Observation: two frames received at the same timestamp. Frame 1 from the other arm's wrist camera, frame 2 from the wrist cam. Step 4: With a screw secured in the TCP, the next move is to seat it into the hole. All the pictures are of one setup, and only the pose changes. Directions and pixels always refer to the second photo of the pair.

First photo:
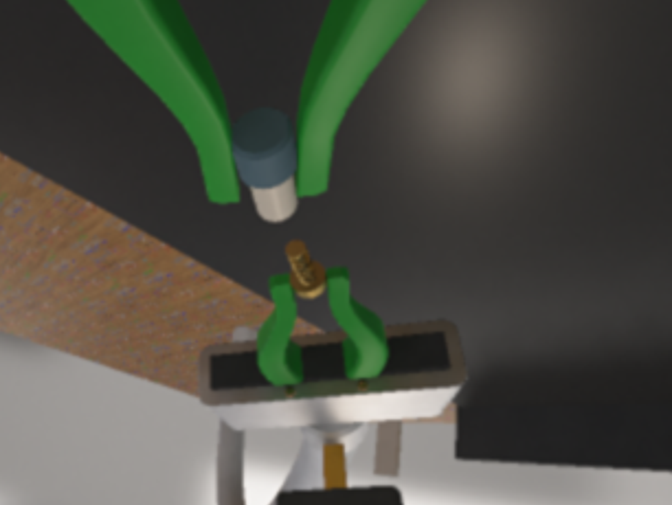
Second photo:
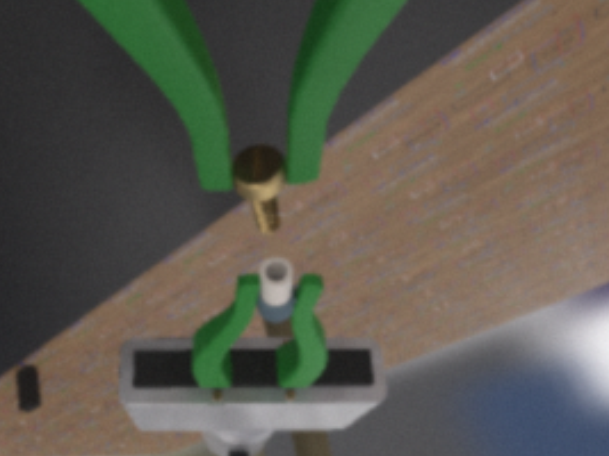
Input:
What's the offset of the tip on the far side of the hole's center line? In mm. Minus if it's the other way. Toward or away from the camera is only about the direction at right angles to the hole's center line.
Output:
0.7

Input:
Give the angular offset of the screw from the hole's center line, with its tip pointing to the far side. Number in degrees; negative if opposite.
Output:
1

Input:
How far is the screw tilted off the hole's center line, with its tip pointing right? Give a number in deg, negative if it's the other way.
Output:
6

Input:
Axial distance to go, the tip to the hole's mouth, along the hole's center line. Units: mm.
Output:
23.1 mm

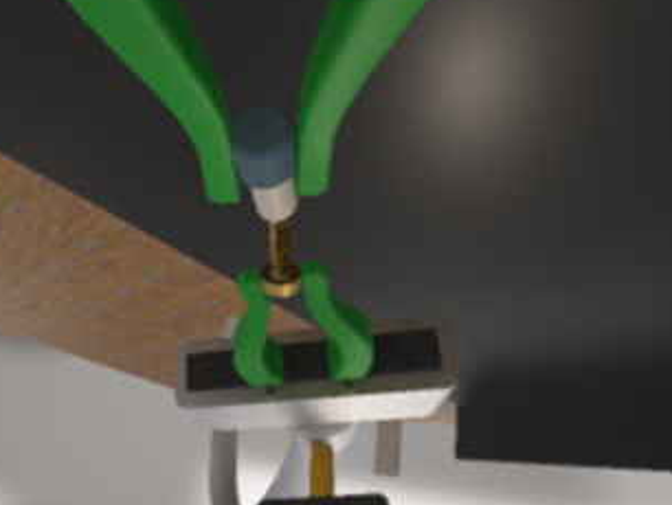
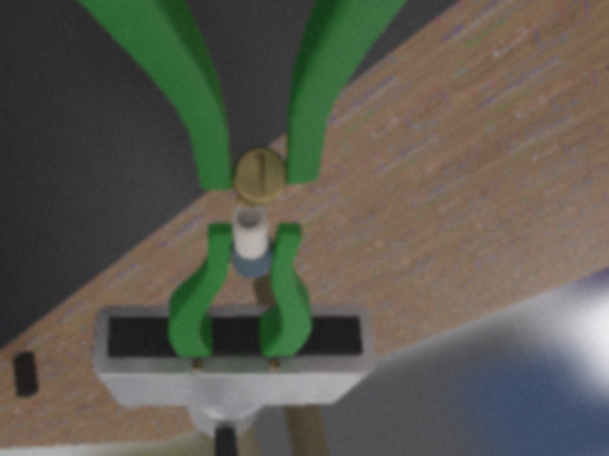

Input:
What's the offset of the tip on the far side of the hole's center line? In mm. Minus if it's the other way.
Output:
1.4

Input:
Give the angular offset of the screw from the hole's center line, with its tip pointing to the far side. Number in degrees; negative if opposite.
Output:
25

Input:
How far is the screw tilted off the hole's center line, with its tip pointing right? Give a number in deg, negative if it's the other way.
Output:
-8

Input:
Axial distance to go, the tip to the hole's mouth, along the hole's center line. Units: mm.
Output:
7.6 mm

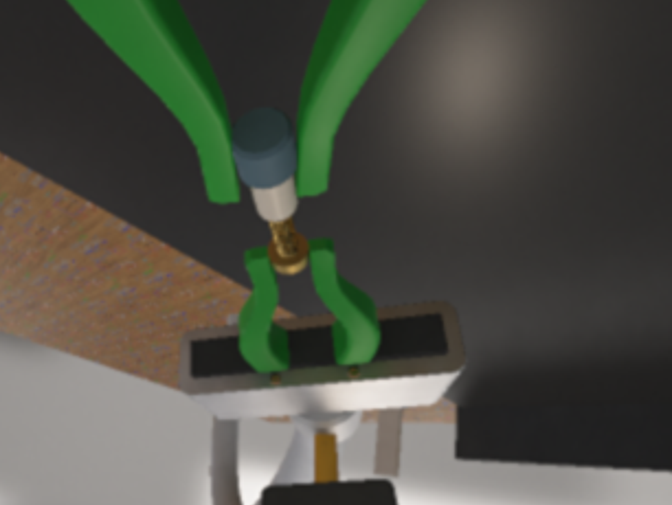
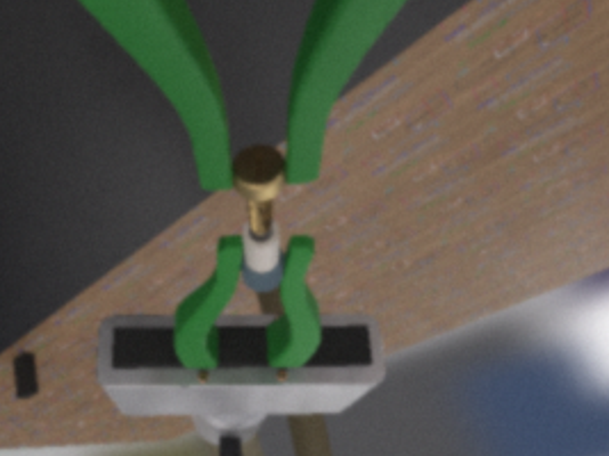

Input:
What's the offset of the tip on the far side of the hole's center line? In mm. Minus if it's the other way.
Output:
0.0

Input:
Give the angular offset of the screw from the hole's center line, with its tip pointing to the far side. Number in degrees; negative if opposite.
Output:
0

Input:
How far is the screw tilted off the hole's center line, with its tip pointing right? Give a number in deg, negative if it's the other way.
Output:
0

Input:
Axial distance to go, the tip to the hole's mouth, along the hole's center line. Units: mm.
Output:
3.6 mm

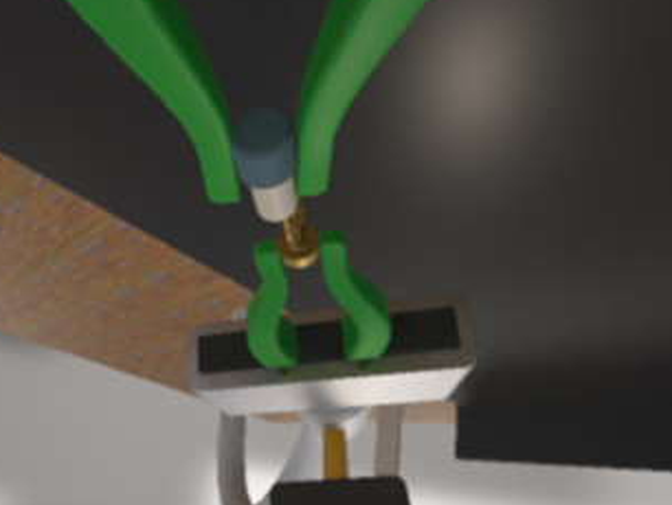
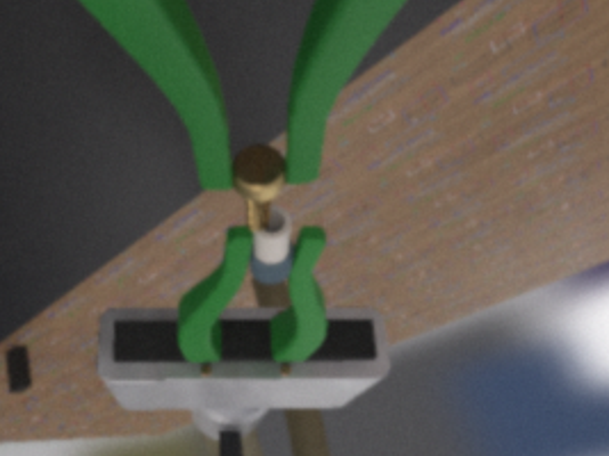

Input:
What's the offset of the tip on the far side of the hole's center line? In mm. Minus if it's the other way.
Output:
-0.1

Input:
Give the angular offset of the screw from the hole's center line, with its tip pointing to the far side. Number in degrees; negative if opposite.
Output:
1

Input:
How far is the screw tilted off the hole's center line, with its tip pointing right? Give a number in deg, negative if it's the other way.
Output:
-1

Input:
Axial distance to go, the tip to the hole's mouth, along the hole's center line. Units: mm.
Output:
0.2 mm
